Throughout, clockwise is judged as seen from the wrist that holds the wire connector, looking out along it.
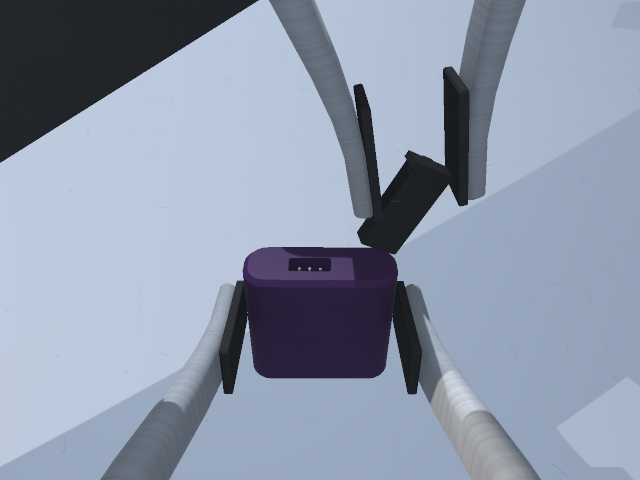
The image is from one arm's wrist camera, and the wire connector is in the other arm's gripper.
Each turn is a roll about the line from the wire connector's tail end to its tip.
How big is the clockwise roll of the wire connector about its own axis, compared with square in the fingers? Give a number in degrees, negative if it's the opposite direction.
-8.6
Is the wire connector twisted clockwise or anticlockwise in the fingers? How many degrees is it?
Anticlockwise, 8.6 degrees
